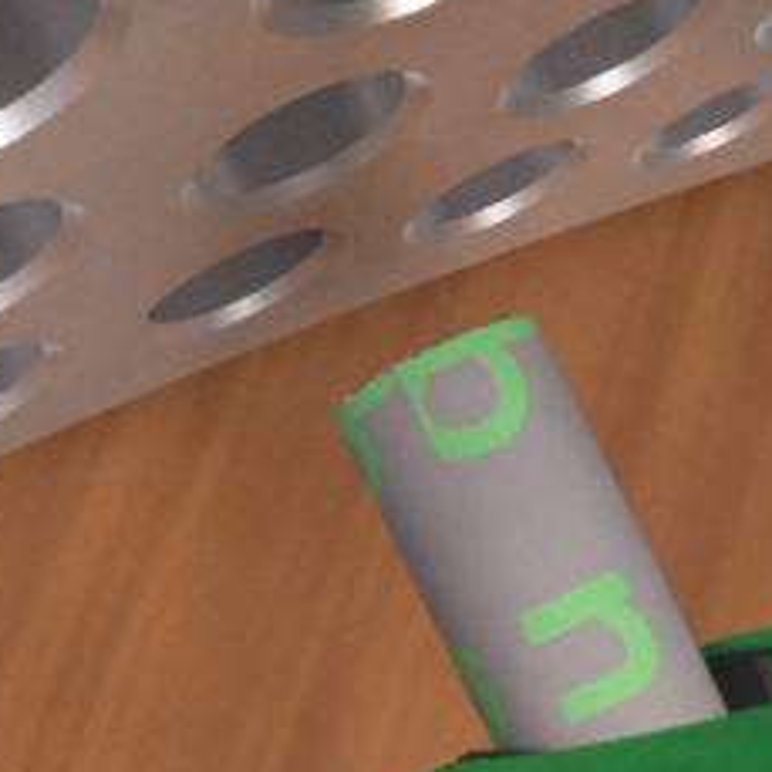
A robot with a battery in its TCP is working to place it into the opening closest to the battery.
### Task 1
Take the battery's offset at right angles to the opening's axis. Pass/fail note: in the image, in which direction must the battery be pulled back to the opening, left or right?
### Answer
Left
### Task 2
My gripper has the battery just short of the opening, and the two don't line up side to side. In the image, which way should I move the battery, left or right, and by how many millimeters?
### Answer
Left, 0.8 mm
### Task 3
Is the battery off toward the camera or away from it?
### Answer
toward
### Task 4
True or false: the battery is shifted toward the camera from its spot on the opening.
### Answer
True
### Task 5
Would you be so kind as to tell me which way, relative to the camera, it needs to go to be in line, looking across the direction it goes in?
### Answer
Away from the camera
